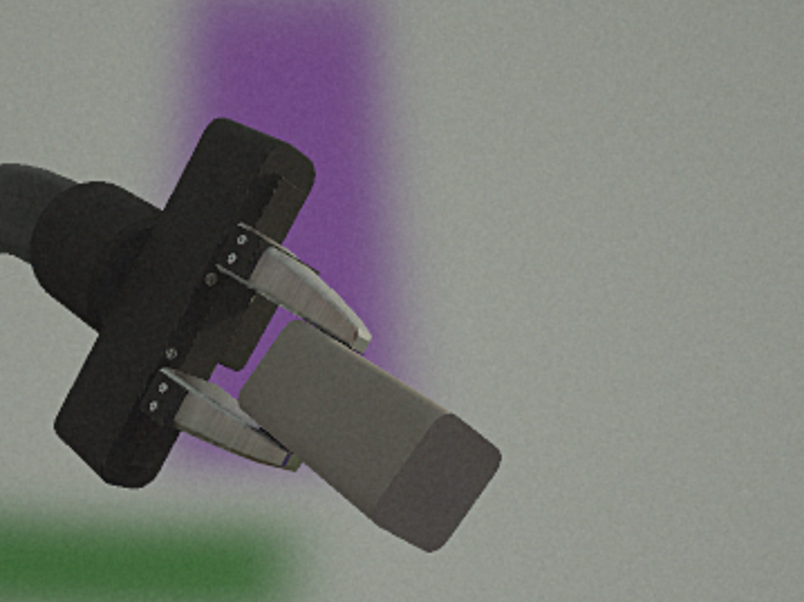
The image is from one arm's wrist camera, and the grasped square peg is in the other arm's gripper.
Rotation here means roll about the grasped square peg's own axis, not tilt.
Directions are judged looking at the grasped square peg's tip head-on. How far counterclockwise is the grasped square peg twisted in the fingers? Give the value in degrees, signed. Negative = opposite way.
-7.5
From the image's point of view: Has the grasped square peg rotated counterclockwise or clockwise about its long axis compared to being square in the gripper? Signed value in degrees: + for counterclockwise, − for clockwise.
-7.5
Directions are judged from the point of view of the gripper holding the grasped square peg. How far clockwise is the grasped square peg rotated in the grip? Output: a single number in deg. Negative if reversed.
-7.5
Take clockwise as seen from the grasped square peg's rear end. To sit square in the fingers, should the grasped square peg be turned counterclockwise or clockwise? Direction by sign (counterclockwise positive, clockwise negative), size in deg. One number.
-7.5
